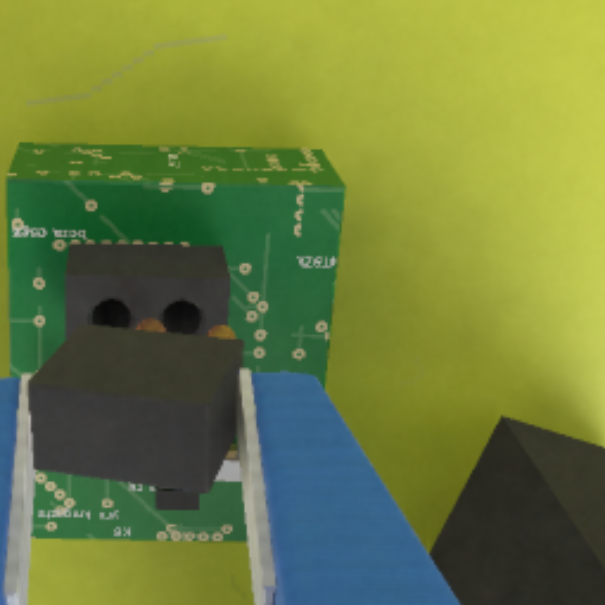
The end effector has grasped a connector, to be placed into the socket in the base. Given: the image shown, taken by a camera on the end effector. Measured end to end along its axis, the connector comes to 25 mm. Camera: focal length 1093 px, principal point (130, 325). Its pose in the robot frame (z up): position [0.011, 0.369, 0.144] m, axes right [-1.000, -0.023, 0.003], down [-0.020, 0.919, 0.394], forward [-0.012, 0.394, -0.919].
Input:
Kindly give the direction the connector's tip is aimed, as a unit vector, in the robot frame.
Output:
[-0.30, 0.01, -0.95]
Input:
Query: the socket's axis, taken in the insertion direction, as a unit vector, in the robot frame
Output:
[0.00, 0.00, -1.00]
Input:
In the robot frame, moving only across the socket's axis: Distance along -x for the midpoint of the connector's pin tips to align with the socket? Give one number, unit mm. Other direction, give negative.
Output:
-4.3
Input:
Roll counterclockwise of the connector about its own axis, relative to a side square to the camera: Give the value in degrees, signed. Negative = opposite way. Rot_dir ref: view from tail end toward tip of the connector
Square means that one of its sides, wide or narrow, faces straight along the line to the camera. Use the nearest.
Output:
31
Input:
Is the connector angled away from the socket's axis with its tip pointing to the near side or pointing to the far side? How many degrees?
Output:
2 degrees to the far side
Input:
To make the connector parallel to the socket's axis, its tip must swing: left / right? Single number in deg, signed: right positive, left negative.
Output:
-17
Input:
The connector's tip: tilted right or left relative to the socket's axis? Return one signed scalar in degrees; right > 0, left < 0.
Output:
17
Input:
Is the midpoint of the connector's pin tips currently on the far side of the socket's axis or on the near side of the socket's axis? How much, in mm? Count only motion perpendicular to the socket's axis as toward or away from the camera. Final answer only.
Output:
0.6 mm to the far side
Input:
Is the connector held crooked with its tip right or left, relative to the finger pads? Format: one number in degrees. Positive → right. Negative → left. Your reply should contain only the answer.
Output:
17
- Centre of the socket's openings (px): (146, 319)
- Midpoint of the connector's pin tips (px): (186, 334)
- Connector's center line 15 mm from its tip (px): (148, 391)
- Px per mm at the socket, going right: 8.8
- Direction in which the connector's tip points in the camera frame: [0.30, -0.37, 0.88]
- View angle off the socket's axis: 23 degrees
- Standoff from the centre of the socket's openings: 3.7 mm
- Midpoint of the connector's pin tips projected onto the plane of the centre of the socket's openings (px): (184, 321)
